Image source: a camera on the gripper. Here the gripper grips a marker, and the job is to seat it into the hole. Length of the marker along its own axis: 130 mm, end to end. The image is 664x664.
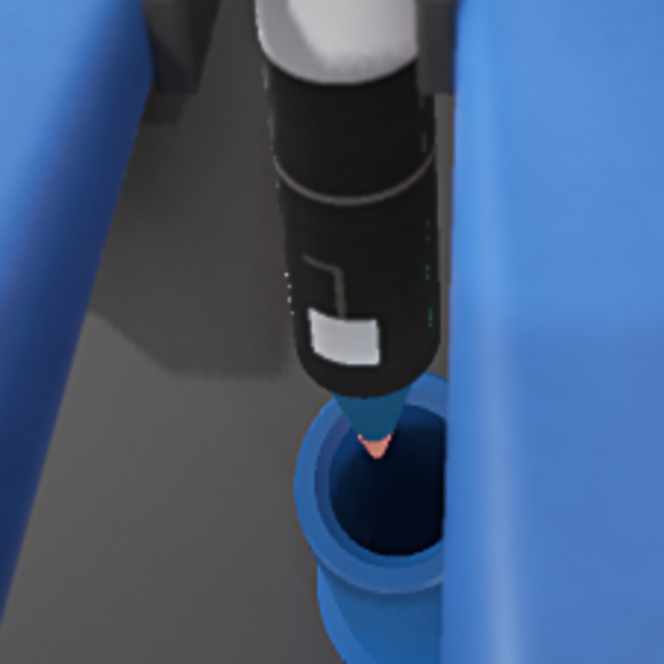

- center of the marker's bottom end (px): (376, 451)
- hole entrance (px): (398, 474)
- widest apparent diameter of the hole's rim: 155 px
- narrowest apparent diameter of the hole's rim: 142 px
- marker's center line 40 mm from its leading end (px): (353, 122)
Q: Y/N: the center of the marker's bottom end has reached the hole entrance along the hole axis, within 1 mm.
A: yes
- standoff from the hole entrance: 0.3 mm
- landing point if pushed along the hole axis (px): (377, 452)
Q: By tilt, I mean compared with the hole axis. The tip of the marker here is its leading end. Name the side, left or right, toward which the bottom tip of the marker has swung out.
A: left
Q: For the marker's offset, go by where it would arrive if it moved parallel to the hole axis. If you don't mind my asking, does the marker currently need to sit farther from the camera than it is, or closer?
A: closer
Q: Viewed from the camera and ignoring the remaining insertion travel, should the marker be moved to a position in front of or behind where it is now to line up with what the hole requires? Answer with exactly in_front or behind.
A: in_front
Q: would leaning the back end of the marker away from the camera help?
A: no
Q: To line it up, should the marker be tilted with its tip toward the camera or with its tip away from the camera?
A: Tilt it 15° with its tip away from the camera.
